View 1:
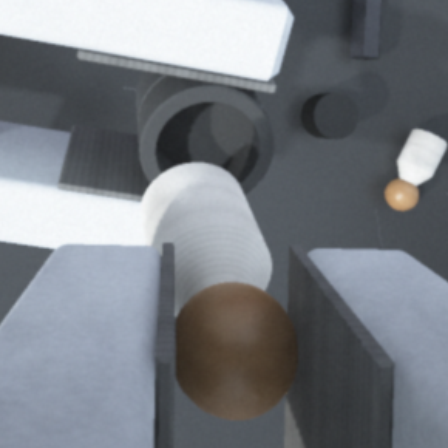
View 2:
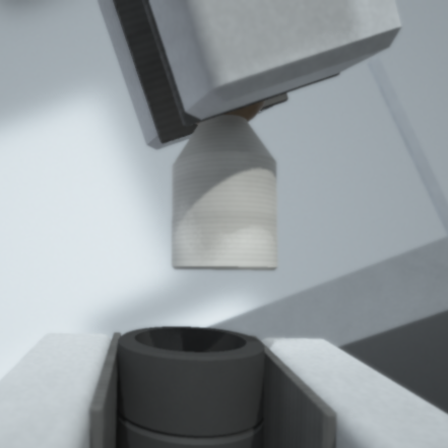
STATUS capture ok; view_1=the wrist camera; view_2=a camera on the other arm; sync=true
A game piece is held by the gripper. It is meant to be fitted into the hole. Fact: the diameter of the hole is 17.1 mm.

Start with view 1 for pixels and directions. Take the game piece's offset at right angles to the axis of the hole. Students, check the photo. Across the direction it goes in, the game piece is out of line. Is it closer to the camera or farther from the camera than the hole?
Farther
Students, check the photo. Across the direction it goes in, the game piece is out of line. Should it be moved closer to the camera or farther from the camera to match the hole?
Closer
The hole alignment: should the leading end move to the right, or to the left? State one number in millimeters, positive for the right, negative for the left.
4.4
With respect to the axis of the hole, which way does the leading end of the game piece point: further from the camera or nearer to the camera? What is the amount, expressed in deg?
Nearer, 1 degree
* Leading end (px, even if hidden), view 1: (192, 207)
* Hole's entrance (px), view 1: (207, 150)
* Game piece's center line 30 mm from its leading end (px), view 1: (236, 360)
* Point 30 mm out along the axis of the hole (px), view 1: (240, 265)
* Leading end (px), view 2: (223, 270)
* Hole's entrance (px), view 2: (189, 338)
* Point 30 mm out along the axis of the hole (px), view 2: (193, 145)
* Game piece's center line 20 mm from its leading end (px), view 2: (223, 137)
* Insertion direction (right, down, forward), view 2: [-0.02, 1.00, -0.03]
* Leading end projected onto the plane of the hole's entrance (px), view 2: (222, 343)
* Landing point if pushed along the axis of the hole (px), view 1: (185, 171)
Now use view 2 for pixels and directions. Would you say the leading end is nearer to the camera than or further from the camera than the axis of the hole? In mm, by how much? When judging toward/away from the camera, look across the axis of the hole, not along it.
Nearer, 2.1 mm
